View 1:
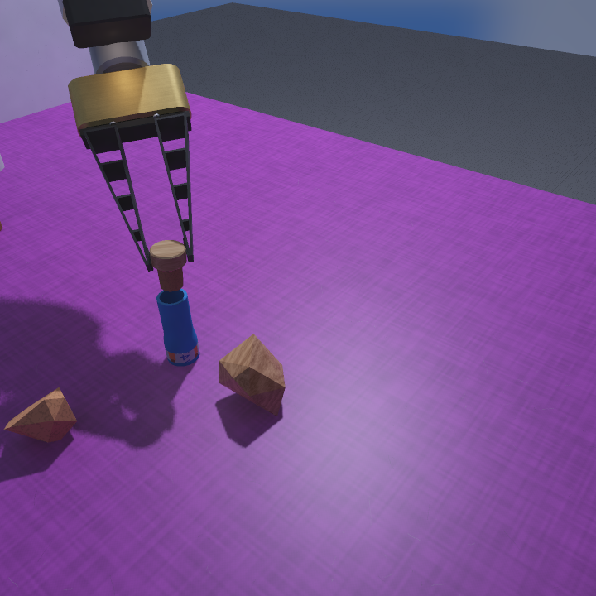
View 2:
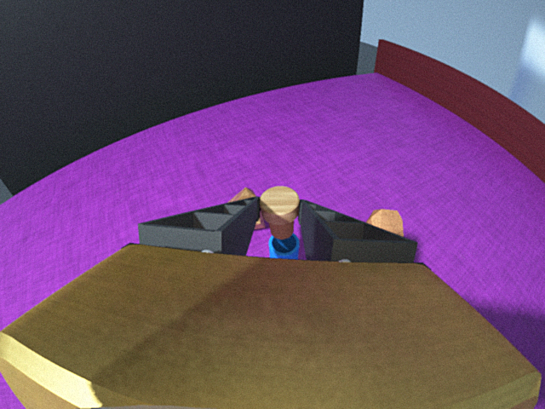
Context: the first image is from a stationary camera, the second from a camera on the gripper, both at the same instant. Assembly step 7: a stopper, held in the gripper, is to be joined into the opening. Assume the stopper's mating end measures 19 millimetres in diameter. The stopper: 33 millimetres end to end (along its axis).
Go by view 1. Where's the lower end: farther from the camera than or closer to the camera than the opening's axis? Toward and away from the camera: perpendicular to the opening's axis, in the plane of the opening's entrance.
Closer

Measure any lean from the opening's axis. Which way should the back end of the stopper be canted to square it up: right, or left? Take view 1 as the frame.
It should be canted left.

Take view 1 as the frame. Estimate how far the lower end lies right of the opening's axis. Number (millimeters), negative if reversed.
1.8
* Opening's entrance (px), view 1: [171, 296]
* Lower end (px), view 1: [171, 284]
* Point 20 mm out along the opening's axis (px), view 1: [167, 275]
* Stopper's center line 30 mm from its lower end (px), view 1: [167, 252]
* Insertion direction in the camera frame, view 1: [0.02, 0.79, 0.61]
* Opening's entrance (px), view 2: [284, 242]
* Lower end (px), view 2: [282, 229]
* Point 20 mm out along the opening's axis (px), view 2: [284, 227]
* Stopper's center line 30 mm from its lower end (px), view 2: [279, 202]
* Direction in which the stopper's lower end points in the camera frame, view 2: [0.09, 0.67, 0.73]
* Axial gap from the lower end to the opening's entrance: 12.7 mm
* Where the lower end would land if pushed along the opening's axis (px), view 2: [282, 239]
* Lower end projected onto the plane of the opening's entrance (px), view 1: [174, 297]
